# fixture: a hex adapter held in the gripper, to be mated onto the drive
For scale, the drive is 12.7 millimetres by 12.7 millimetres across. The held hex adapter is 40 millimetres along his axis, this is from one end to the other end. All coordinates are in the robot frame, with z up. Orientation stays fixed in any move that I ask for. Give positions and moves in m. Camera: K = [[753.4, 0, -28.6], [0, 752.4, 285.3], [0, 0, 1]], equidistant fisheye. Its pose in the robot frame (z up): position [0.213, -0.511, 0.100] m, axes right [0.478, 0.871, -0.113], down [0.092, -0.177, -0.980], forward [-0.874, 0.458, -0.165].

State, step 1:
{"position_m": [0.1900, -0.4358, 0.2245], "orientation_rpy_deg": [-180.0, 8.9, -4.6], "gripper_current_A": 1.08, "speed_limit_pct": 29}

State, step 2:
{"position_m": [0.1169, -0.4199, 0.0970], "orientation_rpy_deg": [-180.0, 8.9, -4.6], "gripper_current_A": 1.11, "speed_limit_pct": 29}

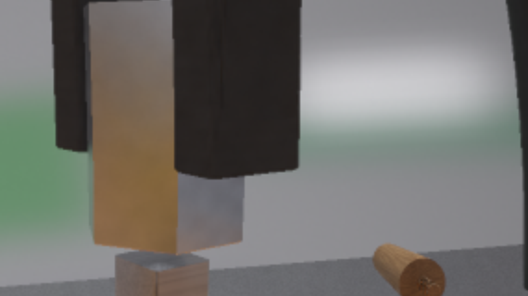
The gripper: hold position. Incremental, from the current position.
[0.0000, 0.0000, 0.0000]
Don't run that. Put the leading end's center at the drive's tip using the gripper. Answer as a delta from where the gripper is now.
[-0.0007, 0.0001, -0.0044]
